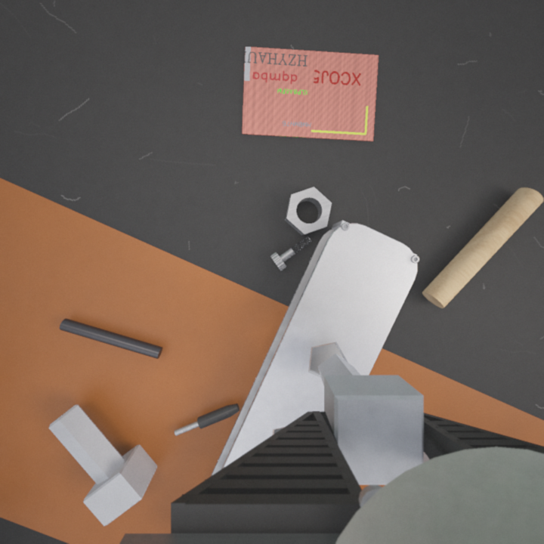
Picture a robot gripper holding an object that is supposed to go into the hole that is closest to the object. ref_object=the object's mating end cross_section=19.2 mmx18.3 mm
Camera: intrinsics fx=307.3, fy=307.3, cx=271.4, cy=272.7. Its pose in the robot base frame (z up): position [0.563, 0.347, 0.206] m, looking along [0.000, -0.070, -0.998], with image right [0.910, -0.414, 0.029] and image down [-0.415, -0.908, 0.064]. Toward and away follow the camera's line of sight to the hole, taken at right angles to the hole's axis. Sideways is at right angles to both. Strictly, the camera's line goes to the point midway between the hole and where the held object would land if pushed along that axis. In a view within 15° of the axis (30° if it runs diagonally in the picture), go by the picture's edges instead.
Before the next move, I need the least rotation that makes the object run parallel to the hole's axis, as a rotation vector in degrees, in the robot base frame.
[4, 0, 0]
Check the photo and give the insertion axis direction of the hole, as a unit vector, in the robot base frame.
[0.00, 0.00, -1.00]
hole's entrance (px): (327, 361)
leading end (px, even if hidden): (335, 371)
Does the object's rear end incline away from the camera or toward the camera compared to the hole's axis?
toward
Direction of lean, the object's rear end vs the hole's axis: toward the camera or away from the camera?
toward
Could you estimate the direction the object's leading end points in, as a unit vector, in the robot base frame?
[0.00, -0.07, -1.00]
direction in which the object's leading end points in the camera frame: [0.00, 0.00, 1.00]
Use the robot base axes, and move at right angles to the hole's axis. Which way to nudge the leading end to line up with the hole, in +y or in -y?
+y
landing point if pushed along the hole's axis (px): (329, 362)
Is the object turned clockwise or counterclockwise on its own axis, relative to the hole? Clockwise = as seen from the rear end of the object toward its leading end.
counterclockwise
